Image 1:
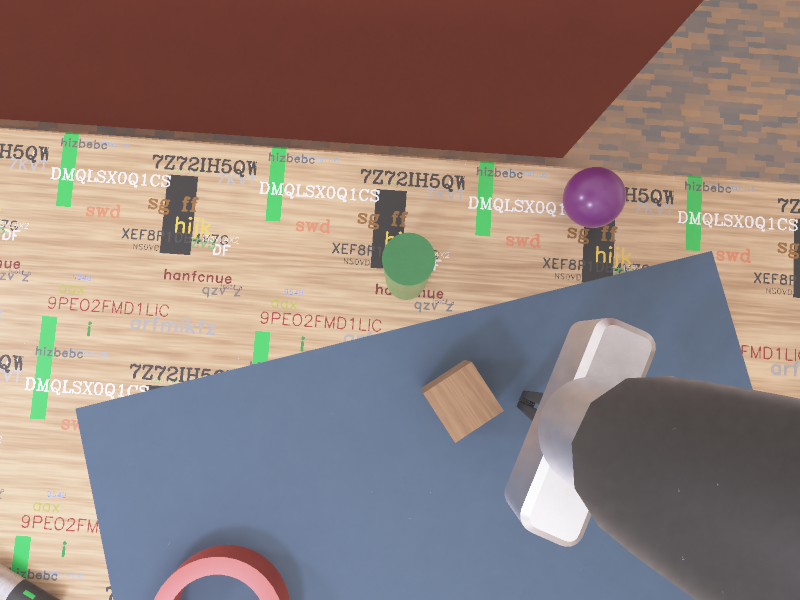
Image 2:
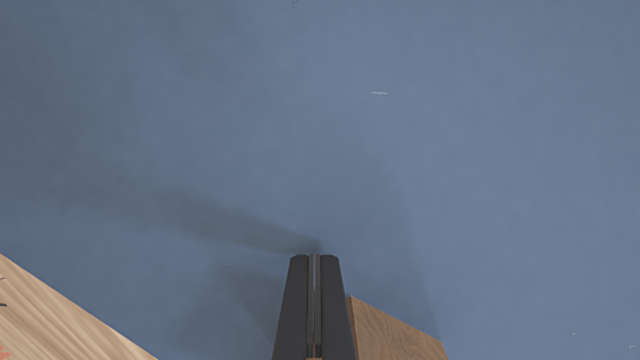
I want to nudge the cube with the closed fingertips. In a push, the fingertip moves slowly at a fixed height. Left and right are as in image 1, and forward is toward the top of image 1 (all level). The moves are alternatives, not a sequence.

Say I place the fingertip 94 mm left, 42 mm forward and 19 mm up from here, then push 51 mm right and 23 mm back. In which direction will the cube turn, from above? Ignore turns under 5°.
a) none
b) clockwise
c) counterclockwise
b

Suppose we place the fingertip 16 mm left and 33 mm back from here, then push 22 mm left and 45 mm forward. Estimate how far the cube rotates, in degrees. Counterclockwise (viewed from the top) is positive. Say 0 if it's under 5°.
43

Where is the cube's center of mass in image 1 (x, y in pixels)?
(460, 399)

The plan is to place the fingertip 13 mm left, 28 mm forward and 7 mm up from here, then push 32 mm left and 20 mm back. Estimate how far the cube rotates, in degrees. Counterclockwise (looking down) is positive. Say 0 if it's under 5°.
0

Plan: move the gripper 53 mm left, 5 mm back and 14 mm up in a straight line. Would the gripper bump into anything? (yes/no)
yes

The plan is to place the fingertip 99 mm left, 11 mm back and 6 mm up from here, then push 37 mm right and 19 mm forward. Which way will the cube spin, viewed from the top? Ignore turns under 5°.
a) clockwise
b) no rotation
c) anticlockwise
a

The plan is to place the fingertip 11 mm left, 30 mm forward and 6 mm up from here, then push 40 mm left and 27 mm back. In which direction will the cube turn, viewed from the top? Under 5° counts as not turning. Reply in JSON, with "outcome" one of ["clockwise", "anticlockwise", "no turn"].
{"outcome": "no turn"}

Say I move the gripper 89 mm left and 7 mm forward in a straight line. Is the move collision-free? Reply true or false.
false
